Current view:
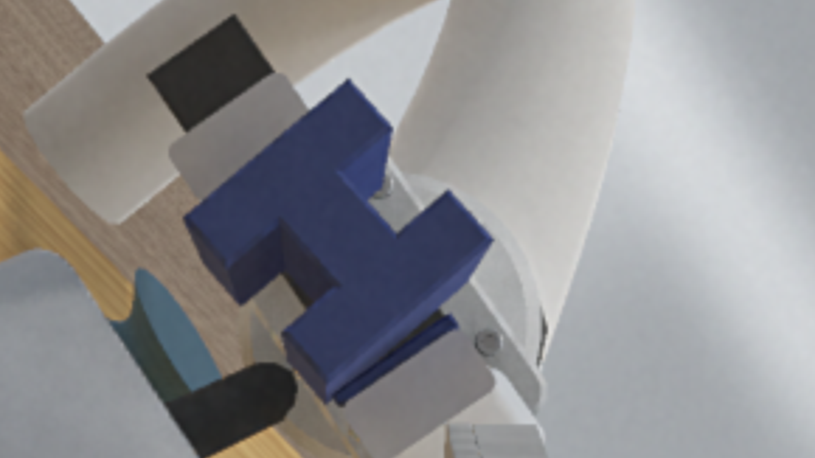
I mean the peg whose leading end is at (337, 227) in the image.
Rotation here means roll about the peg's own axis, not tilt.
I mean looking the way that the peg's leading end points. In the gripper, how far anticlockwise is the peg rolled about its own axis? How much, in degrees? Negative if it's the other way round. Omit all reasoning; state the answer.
-7
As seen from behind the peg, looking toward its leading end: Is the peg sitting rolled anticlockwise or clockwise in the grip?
clockwise
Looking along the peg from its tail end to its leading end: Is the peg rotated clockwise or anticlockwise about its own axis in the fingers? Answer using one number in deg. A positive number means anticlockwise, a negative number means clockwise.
-7
